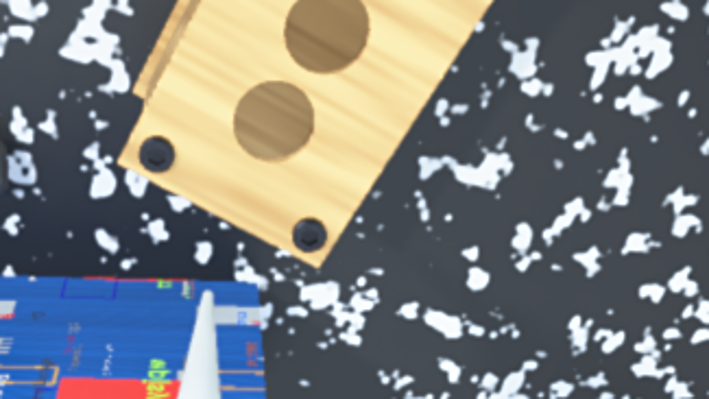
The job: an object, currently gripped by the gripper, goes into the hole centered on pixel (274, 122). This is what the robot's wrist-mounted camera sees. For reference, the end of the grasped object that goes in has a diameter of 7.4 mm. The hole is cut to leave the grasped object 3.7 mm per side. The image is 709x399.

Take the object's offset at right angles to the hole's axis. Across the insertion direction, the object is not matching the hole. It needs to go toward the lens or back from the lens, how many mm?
Toward the lens, 10.9 mm.
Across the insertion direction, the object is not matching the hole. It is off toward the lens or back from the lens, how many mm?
Back from the lens, 10.9 mm.
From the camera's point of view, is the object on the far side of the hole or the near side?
The far side
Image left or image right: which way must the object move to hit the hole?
Image right
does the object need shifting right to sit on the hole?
yes
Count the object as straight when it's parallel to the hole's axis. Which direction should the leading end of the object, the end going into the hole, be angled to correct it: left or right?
left
